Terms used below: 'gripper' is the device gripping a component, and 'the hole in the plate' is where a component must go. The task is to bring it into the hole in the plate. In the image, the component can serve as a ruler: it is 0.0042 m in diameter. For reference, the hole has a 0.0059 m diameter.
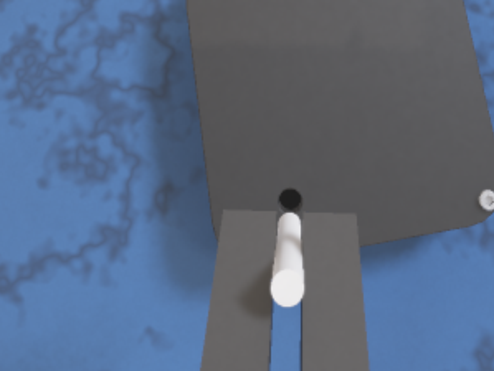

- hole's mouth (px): [290, 201]
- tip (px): [289, 224]
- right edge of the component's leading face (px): [300, 224]
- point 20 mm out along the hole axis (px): [290, 220]

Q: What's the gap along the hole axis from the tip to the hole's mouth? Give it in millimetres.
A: Unclear when looking along the axis: roughly 25 to 44 mm. A side view would help.
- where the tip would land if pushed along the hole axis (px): [289, 183]

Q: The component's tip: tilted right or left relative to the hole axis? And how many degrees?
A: 0°

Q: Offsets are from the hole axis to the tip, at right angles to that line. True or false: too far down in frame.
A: False

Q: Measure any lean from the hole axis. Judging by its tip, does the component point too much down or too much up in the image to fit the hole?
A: down
